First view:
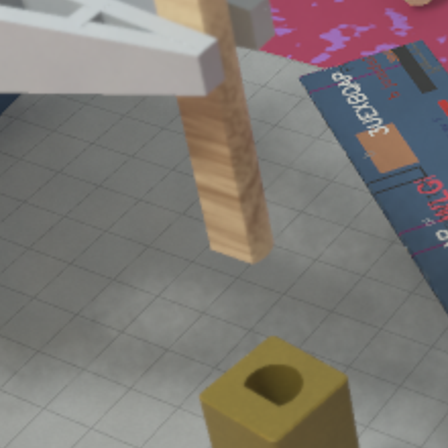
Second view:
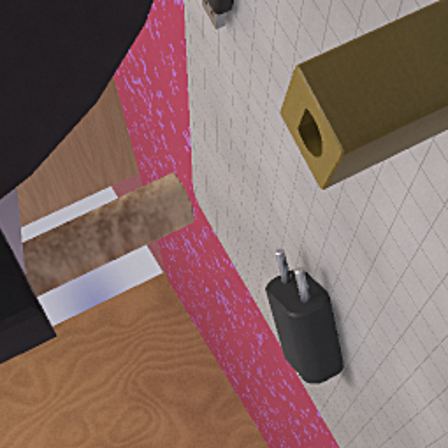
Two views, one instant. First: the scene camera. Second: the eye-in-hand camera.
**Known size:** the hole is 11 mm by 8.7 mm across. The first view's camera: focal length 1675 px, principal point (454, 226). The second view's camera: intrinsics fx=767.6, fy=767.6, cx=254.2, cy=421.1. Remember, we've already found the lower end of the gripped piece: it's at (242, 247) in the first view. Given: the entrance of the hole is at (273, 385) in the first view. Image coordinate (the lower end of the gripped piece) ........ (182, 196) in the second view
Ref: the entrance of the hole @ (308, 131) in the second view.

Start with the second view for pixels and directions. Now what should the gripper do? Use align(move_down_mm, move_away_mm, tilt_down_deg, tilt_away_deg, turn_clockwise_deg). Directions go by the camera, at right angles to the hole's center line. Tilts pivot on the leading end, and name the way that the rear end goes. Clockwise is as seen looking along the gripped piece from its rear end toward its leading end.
align(-0.9, 3.1, 0, 0, 9)
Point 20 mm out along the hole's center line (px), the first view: (255, 303)
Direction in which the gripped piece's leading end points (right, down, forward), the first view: [0.08, 0.76, 0.64]
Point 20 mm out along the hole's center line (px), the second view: (223, 172)
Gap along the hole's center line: 30.3 mm
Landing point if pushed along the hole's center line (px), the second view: (315, 133)
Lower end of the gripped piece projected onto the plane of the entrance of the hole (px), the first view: (269, 373)
